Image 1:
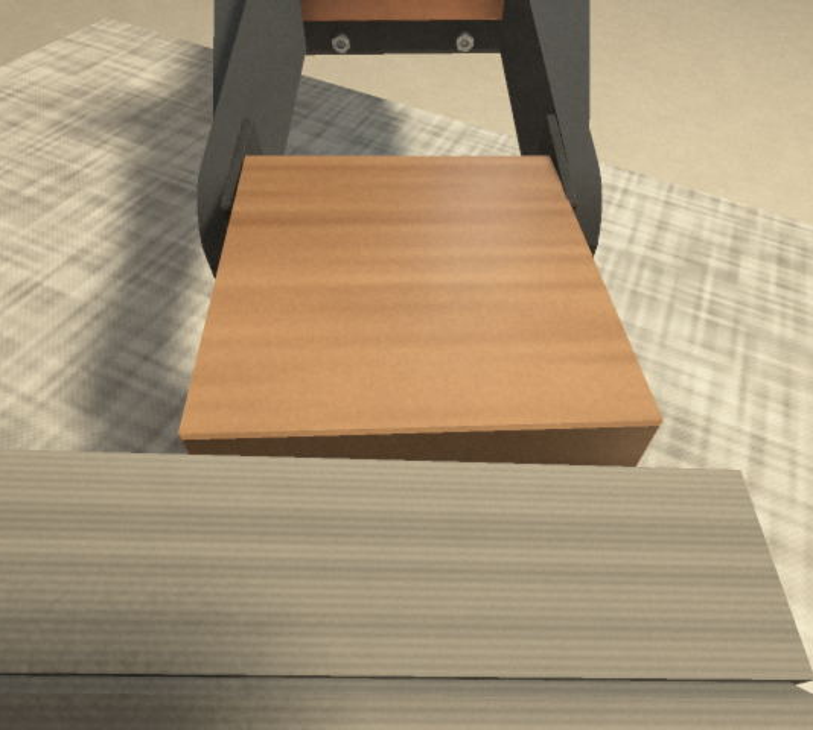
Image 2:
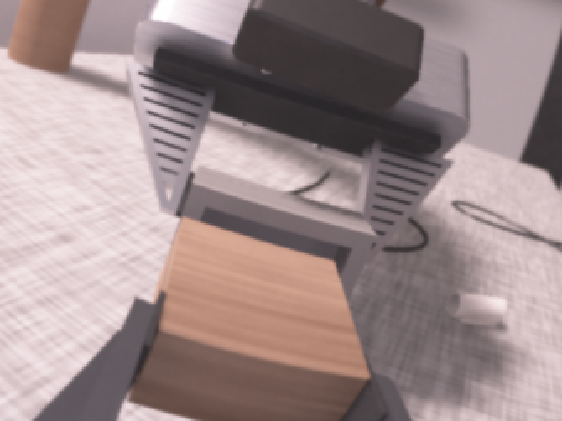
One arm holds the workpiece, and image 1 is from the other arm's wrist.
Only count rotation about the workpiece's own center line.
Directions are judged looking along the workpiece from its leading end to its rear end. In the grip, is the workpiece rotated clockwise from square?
yes
